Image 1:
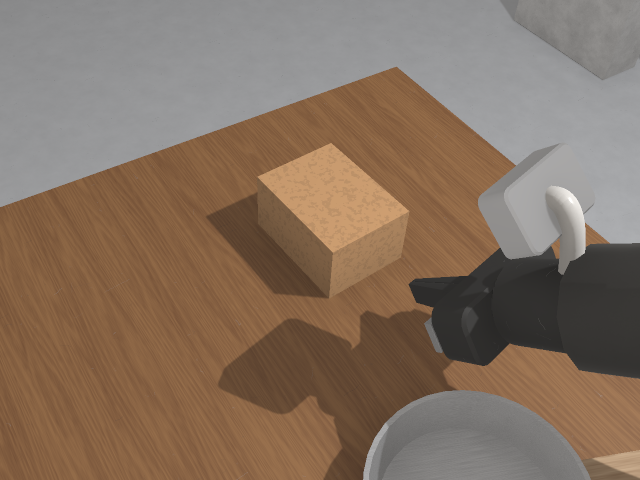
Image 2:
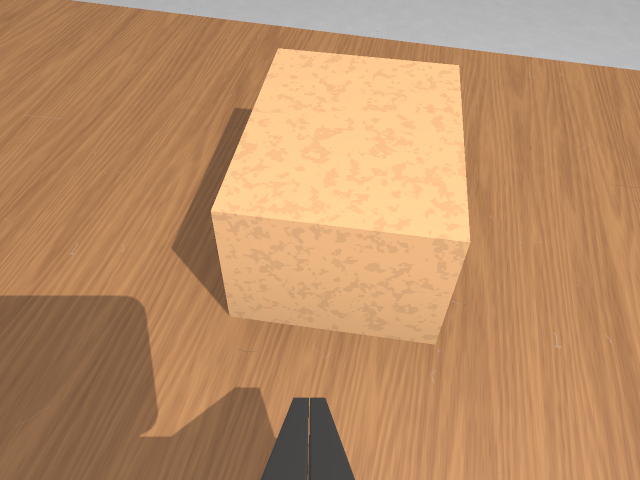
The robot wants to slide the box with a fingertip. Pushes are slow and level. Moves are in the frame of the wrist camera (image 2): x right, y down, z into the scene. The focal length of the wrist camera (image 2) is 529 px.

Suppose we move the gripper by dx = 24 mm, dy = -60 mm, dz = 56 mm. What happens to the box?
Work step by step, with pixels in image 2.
The push goes from (309, 426) to (378, 203).
In image 2, it goes mostly up.
The center of mass is at (350, 184). Projected to the push's height, it's at (351, 167).
The push's line passes right of the center of mass.
Pushing up, right of the center of mass, turns it counterclockwise.
Answer: It slides, and turns counterclockwise by about 10° (seen from above).

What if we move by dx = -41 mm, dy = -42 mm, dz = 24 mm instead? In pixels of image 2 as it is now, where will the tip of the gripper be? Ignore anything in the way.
(170, 256)
